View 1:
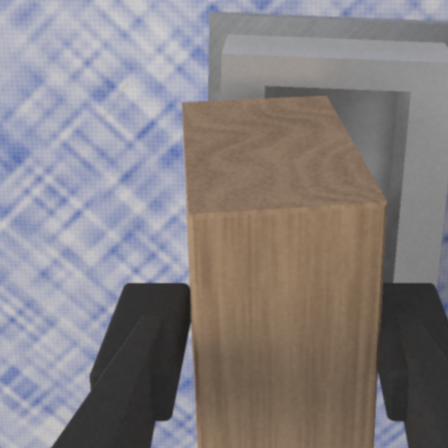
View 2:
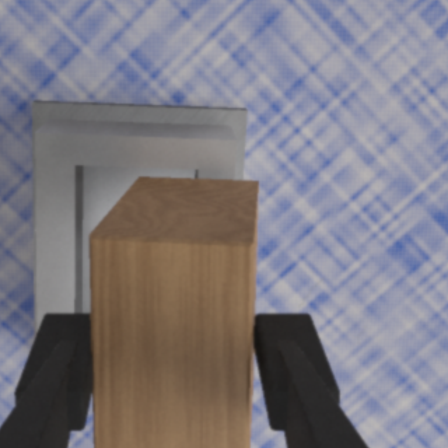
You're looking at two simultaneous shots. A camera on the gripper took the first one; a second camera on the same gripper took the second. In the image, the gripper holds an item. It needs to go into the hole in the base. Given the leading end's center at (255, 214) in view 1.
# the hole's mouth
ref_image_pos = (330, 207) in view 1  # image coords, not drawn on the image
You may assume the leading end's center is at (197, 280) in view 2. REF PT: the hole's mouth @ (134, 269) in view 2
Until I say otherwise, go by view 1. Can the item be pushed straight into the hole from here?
No. Swing the item's rear end 8 deg left and 3 deg closer to the camera, pivoting on its leading end. Twist it 2 deg clockwise, as seen from its rear end. Move the item 13.1 mm right and 0.9 mm farther from the camera. Then slide it straight in.
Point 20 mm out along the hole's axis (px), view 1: (337, 263)
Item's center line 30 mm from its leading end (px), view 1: (279, 319)
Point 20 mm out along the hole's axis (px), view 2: (128, 313)
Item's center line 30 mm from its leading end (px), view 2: (177, 350)
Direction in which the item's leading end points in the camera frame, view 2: [0.14, -0.18, 0.97]
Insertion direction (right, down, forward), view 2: [-0.01, -0.23, 0.97]
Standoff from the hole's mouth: 4.5 mm
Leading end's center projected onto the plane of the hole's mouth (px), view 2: (196, 271)
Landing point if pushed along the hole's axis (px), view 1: (256, 203)
